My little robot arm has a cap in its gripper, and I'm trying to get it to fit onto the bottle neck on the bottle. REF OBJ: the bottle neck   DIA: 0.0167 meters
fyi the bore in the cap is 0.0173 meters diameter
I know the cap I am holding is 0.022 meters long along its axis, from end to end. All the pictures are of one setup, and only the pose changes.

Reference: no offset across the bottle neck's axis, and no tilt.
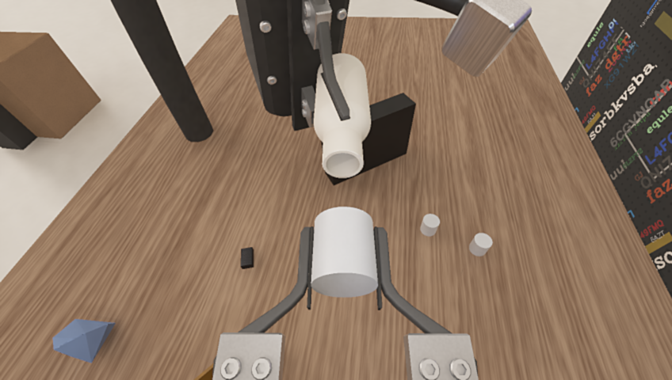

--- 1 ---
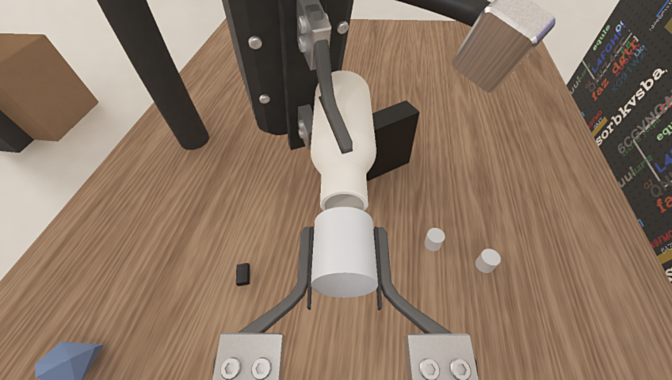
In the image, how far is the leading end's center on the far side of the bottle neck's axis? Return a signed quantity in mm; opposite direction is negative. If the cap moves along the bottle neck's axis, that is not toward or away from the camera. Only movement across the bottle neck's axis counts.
3.8
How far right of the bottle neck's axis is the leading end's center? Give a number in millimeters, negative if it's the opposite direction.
-0.3
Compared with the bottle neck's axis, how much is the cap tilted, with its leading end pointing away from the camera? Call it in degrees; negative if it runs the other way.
0

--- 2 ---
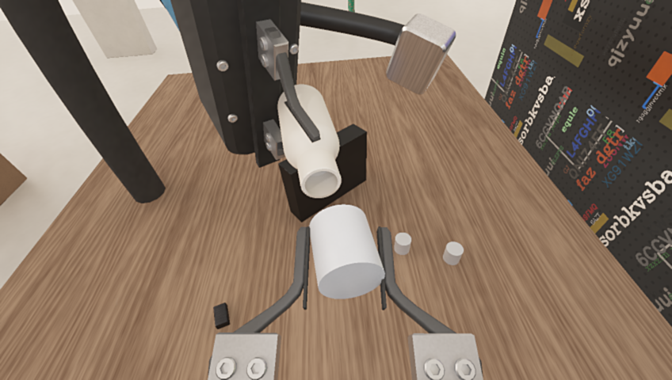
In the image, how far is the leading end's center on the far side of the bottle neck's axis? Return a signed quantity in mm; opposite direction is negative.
-1.6
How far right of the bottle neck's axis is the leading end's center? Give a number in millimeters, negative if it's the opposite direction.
2.0
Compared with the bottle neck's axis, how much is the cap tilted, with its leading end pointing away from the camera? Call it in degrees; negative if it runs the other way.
0

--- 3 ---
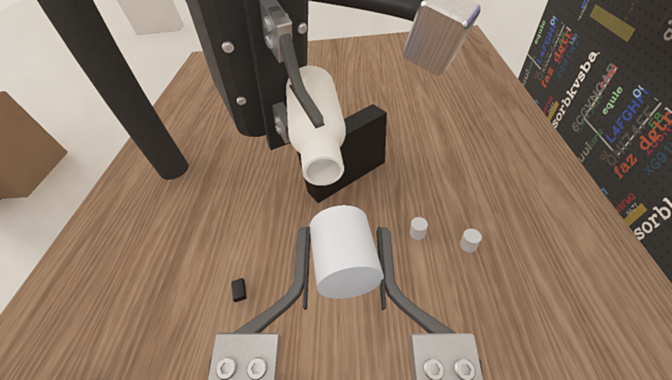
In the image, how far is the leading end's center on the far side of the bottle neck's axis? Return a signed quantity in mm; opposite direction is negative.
1.8
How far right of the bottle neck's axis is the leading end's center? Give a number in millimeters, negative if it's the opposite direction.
2.2

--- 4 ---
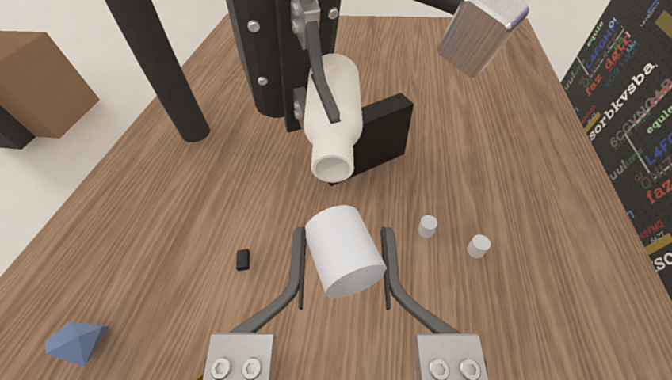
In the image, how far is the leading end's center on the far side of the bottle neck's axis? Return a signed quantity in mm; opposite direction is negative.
1.7
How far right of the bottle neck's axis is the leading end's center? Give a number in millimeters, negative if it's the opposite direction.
0.0

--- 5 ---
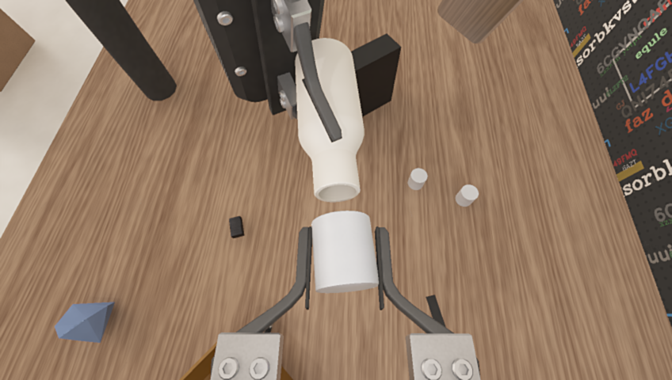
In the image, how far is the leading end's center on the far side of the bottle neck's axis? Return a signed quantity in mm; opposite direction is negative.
0.0
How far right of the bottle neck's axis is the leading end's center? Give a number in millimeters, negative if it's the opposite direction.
0.1
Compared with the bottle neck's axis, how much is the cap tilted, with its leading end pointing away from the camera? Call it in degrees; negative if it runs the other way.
0

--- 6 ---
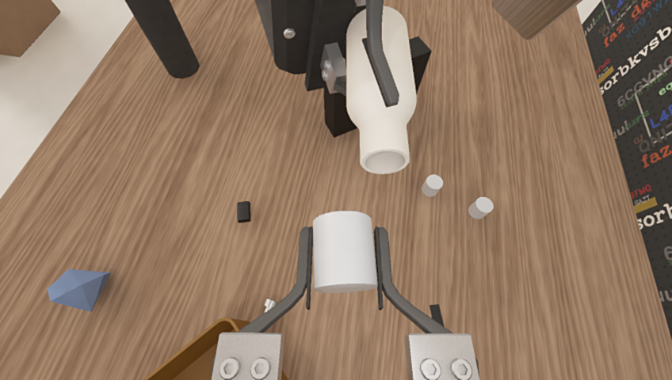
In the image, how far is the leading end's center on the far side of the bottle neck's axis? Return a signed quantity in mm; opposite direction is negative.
9.3
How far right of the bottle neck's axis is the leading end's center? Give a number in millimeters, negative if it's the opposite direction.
-15.2
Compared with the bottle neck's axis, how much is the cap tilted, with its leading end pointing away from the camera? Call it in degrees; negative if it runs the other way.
-1

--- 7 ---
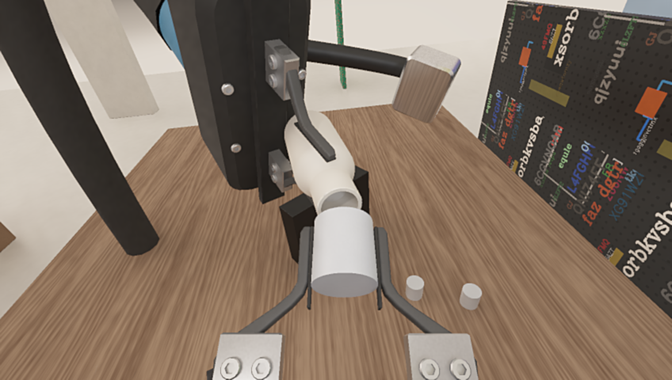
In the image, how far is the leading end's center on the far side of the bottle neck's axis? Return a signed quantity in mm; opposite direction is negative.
3.1
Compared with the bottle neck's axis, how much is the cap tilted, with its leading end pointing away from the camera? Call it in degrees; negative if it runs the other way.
-13
